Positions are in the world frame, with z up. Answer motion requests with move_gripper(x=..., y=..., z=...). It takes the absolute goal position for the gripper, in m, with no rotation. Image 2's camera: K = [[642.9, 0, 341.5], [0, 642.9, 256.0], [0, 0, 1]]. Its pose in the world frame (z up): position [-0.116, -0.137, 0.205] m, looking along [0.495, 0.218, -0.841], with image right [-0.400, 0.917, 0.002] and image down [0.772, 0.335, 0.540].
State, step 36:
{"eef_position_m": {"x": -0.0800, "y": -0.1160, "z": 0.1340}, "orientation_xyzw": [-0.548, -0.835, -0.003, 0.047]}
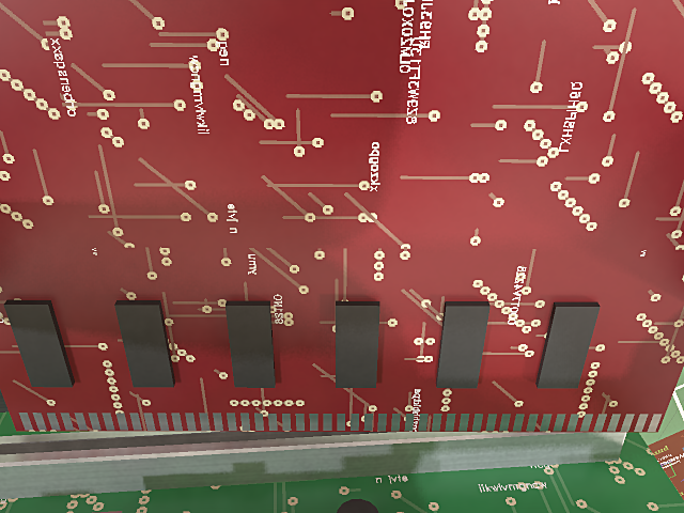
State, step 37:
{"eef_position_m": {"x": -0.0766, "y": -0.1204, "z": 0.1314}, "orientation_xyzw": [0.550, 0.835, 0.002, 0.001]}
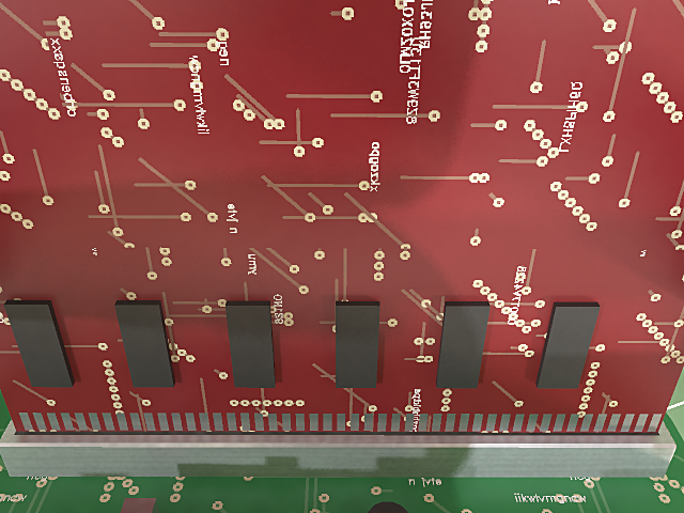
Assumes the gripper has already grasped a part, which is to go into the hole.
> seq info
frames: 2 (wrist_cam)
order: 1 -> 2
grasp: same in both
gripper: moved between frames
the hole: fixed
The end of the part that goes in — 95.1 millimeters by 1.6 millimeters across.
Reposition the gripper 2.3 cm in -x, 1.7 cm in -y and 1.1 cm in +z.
move_gripper(x=-0.0996, y=-0.1374, z=0.1424)

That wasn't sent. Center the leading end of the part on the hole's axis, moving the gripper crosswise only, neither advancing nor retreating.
move_gripper(x=-0.0766, y=-0.1204, z=0.1314)
